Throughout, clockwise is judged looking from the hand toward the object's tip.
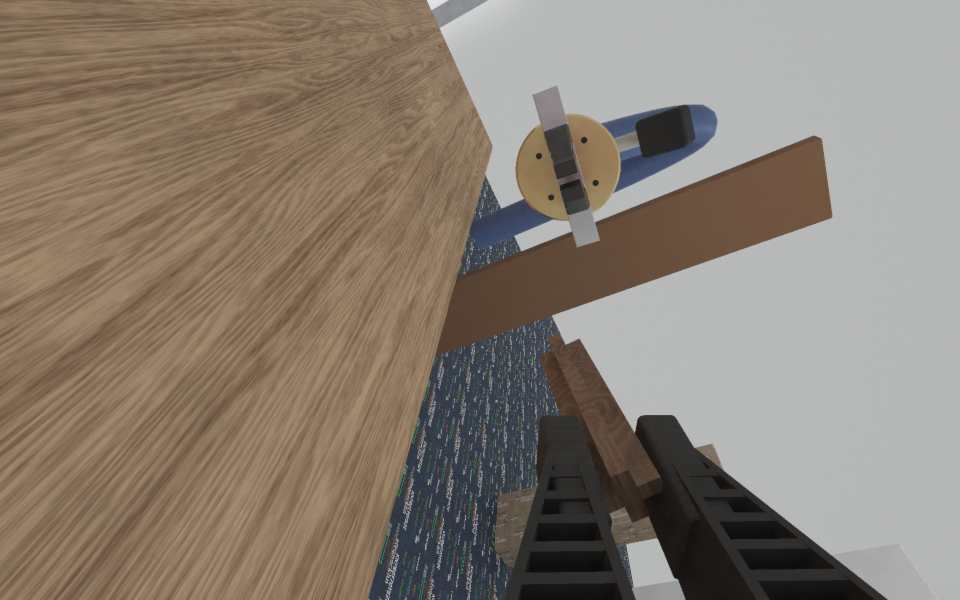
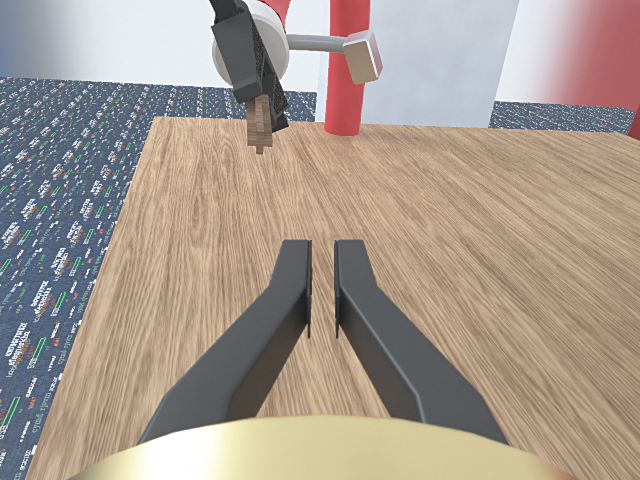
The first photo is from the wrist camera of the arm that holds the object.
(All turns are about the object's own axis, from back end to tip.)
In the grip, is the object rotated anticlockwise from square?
yes
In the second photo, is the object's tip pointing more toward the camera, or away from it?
toward
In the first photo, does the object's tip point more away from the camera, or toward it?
away
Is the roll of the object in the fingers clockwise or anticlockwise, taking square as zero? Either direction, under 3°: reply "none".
anticlockwise
